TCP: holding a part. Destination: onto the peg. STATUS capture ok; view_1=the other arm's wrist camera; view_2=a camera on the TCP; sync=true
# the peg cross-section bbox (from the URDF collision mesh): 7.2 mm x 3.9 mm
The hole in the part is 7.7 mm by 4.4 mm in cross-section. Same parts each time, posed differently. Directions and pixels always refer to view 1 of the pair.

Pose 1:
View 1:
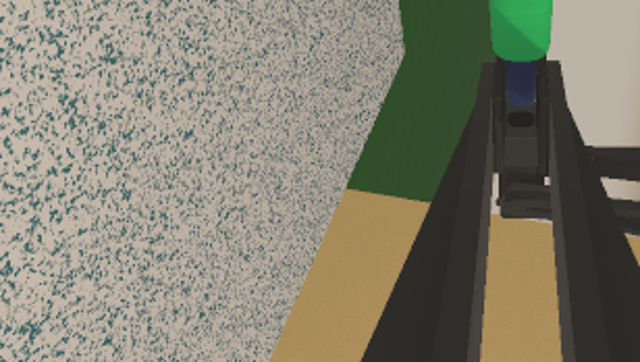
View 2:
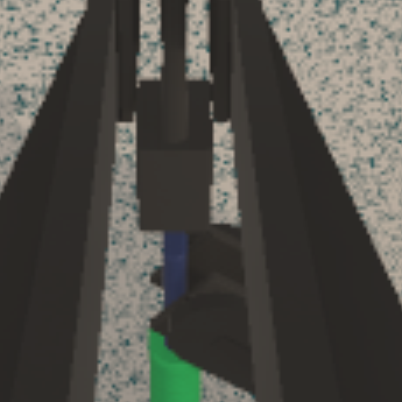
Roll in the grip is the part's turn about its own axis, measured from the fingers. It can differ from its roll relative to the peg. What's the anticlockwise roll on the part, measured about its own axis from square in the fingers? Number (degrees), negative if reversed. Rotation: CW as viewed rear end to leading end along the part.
0.0
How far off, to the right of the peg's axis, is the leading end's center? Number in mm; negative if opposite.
0.0
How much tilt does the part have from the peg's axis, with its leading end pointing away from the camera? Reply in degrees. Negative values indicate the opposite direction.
0.0

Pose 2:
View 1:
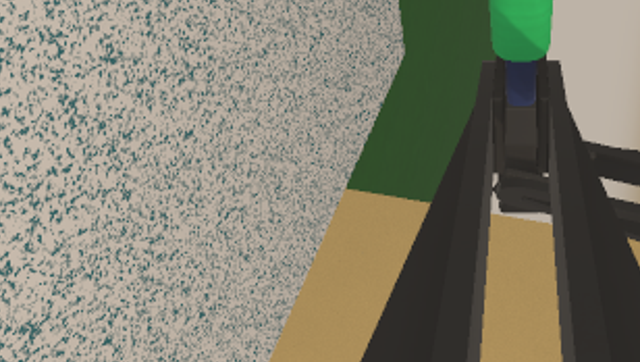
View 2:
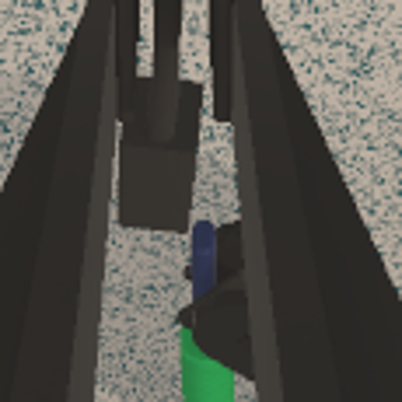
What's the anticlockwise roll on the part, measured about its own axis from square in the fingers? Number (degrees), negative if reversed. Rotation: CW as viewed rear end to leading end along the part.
-6.1
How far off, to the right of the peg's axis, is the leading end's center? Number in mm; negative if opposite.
-0.2
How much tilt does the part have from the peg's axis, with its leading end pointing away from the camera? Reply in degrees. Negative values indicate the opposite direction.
5.2

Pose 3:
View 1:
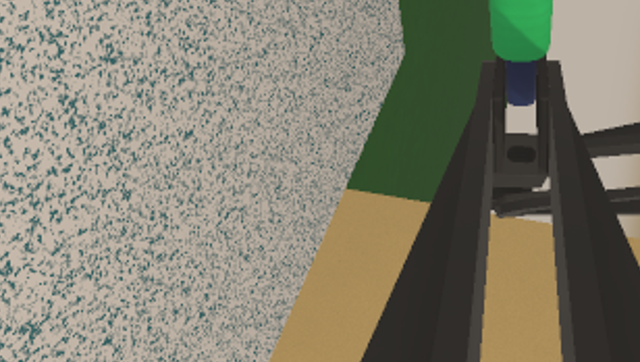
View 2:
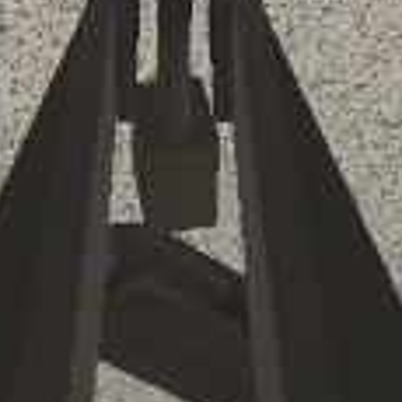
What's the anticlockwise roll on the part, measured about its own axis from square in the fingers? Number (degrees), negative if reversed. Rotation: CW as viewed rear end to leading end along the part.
10.5
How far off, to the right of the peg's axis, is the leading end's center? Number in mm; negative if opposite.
0.1
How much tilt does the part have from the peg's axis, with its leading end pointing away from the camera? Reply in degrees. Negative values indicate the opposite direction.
-11.3

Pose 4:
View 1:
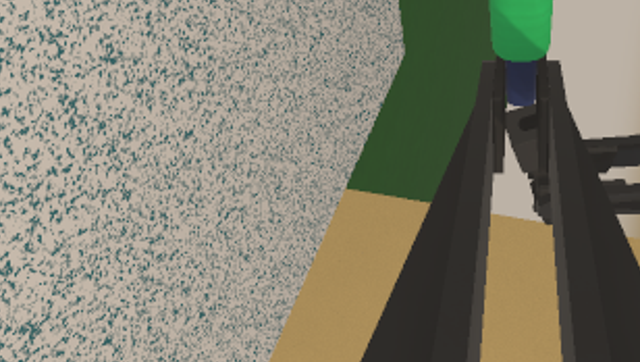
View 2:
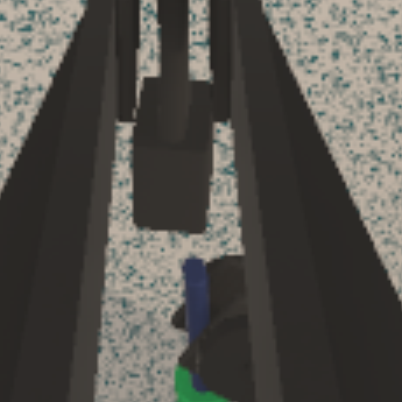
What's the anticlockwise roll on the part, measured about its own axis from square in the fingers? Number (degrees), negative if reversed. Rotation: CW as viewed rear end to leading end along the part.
-6.5
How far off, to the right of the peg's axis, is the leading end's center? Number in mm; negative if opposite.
2.9
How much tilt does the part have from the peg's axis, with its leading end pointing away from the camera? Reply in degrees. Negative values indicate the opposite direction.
1.3

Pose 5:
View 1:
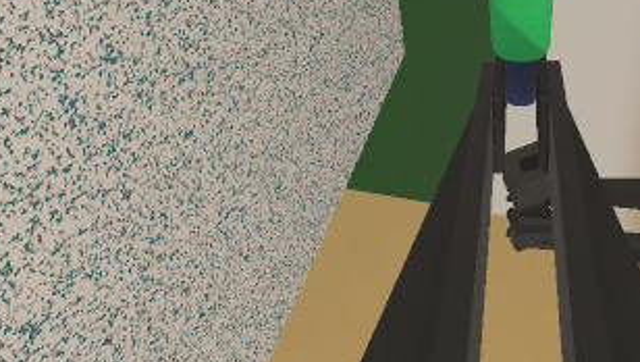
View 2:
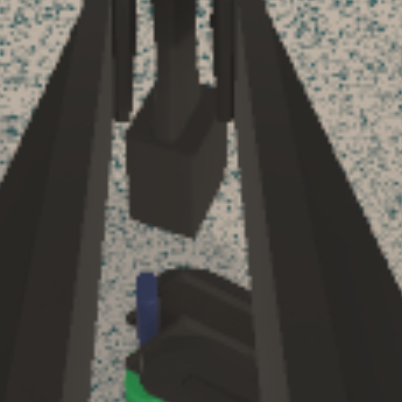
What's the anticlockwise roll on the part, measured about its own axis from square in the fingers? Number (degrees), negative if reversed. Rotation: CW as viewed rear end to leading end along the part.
-22.2
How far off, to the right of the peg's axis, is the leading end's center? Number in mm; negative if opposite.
3.2
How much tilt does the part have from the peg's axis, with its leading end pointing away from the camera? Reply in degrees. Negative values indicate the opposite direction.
-0.4

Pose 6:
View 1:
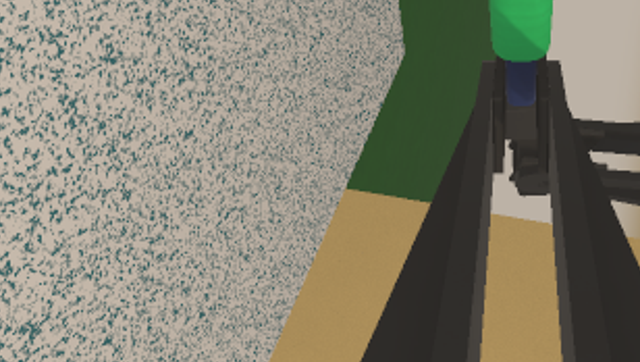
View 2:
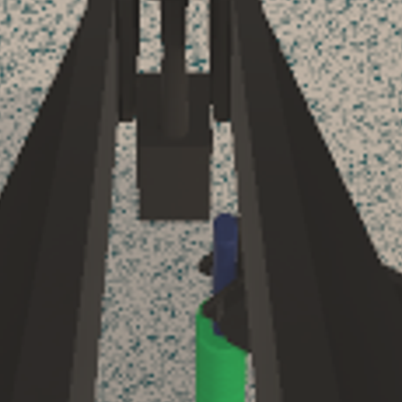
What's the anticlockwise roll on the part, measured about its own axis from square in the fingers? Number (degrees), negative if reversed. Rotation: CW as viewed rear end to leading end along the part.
0.0
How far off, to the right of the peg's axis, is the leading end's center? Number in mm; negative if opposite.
1.1
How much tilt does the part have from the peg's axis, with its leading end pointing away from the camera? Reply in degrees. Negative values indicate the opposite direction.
-0.1
